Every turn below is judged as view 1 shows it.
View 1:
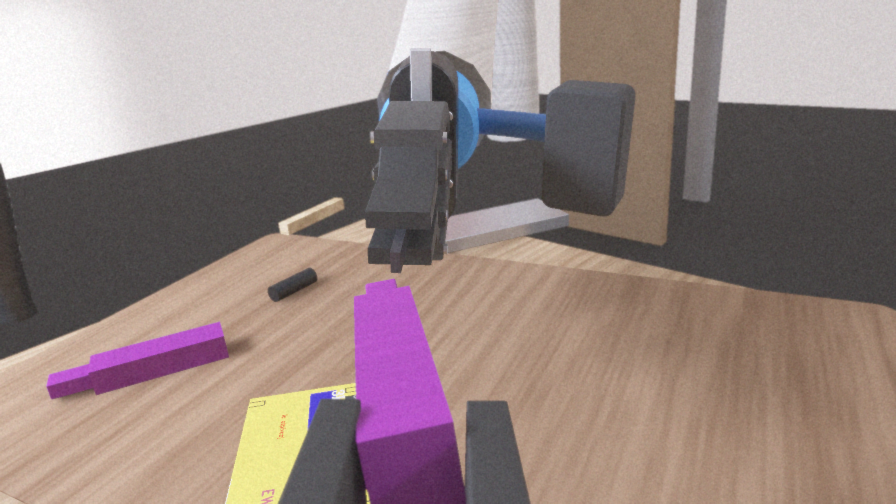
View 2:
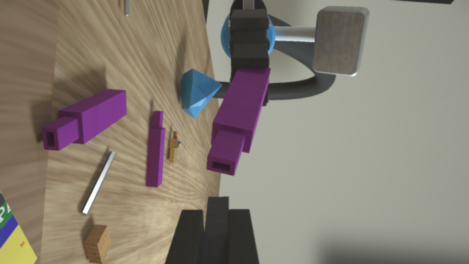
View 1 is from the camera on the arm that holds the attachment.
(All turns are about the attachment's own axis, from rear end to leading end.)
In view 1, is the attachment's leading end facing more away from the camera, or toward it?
away
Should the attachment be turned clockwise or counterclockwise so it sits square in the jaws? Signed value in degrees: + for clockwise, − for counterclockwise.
+9
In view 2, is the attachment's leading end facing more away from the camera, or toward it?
toward
